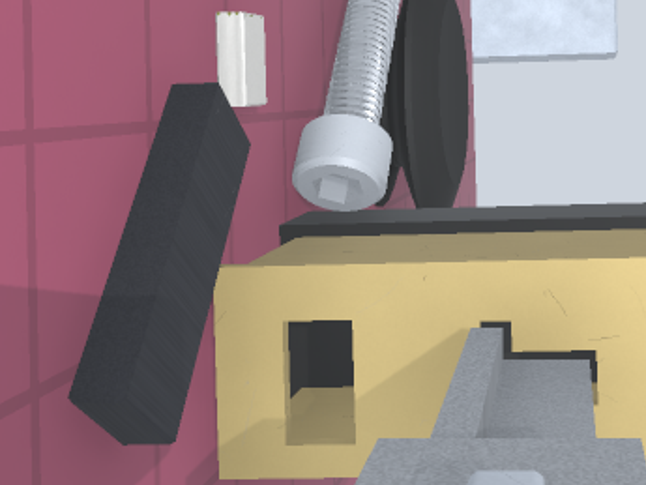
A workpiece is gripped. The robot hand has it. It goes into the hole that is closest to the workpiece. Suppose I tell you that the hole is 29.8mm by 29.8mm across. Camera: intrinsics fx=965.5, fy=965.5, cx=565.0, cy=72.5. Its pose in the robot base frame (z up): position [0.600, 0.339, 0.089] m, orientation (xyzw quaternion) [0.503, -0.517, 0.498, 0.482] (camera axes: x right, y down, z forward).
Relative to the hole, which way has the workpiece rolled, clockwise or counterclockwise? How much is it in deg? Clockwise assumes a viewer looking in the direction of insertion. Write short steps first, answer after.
Across its tip, its midline runs from [474, 386] to [586, 386]
Matched to the hole, that would run from [474, 387] to [586, 384]
So it's rolled about 2° clockwise
=> Clockwise, 2°
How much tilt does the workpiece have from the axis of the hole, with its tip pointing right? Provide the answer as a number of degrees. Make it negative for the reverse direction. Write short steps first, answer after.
Tip at [530, 386]
30 mm back along its center line: [525, 430]
If it were straight, that would be at [519, 430]
The difference has a component of 5.4 px right
At about 4.6 px/mm, that's 5.4 / 4.6 = 1.2 mm
Its rear end leans asin(1.2 / 30) = 2° that way, so its tip points left
=> -2
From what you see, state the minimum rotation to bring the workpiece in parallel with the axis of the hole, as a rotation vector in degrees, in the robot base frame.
[-2, 0, 0]
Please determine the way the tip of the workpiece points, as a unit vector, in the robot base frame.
[0.00, -1.00, -0.04]
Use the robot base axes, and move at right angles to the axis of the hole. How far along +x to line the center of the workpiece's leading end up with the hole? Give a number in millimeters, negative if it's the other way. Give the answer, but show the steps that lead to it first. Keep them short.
Move right ≈ 1.7 mm, along [-0.25, 0.00, 0.97]
Move to the far side ≈ -0.3 mm, along [-0.97, 0.00, -0.25]
x: 1.7 × -0.25 + -0.3 × -0.97 = -0.1 mm
=> -0.1
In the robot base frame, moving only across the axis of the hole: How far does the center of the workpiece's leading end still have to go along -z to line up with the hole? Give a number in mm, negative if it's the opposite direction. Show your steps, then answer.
Move right ≈ 1.7 mm, along [-0.25, 0.00, 0.97]
Move to the far side ≈ -0.3 mm, along [-0.97, 0.00, -0.25]
z: 1.7 × 0.97 + -0.3 × -0.25 = 1.7 mm
=> -1.7
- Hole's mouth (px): [538, 378]
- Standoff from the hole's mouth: 6.2 mm
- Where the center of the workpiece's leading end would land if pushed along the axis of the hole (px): [532, 378]
